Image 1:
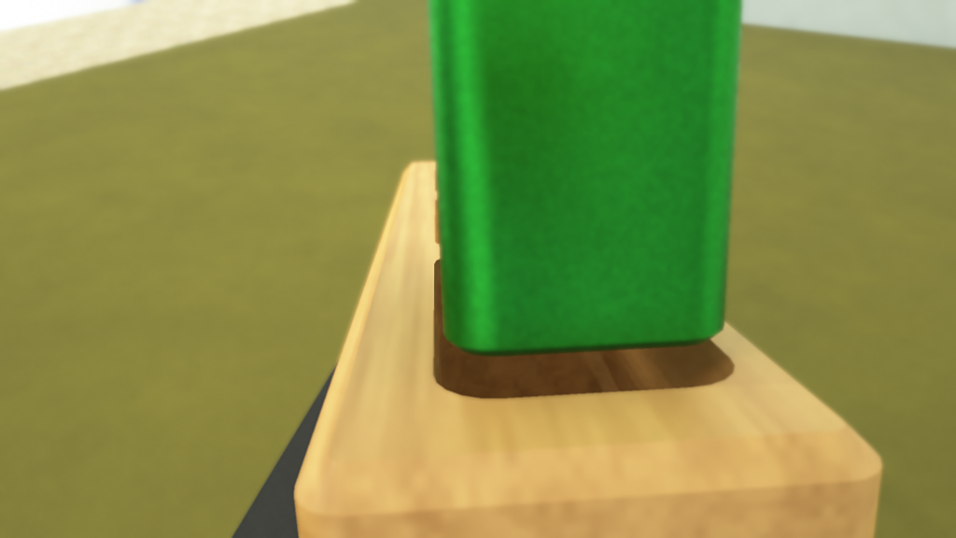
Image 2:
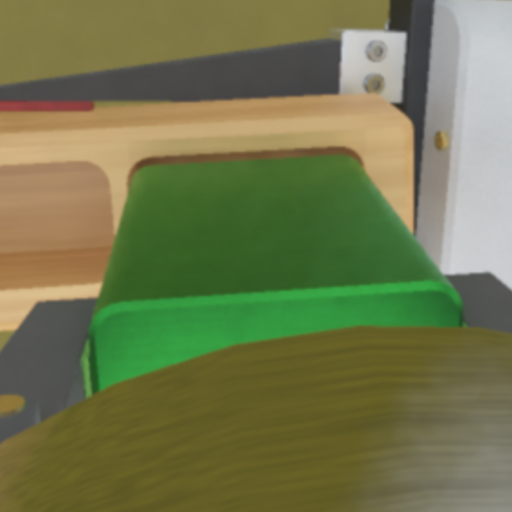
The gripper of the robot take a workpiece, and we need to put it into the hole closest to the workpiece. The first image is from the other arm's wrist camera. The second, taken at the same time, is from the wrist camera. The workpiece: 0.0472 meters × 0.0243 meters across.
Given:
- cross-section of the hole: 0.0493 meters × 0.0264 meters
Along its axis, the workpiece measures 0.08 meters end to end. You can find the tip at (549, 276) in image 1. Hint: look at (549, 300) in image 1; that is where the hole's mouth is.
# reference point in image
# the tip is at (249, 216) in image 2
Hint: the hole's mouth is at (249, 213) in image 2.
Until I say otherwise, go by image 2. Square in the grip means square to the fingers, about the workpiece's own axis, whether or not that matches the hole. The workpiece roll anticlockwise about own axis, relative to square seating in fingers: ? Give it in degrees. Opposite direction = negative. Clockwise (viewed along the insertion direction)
0
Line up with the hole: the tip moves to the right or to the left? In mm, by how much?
0 mm
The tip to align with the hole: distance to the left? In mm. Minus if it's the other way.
0
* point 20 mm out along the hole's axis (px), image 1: (547, 122)
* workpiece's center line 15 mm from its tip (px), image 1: (548, 143)
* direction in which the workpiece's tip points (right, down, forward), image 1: [0.03, 0.97, 0.25]
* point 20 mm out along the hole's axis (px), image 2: (254, 241)
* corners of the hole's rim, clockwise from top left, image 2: (124, 158), (365, 144), (367, 265), (134, 281)
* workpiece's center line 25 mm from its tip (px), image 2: (256, 253)
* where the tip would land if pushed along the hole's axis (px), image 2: (248, 213)
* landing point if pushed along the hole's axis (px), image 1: (549, 300)
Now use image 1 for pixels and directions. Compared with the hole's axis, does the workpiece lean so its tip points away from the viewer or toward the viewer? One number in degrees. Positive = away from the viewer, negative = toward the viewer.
0
